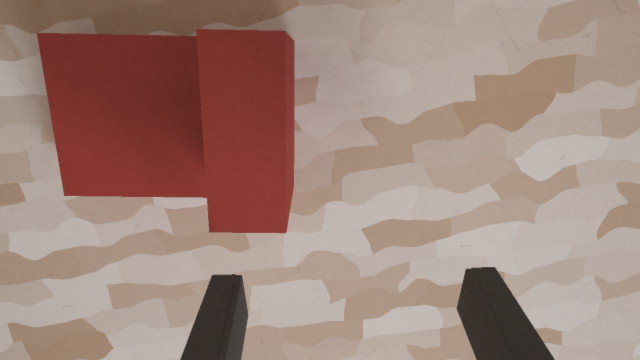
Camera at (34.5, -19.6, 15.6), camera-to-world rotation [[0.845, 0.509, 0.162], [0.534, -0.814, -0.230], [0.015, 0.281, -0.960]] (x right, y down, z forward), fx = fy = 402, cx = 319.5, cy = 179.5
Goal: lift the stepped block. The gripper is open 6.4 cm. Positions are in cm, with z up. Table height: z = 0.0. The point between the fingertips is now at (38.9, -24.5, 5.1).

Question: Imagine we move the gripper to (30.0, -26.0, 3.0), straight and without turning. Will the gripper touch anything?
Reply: Yes

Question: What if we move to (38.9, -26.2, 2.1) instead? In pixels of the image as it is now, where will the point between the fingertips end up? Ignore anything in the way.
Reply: (321, 281)

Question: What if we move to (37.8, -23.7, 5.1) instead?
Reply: (334, 252)
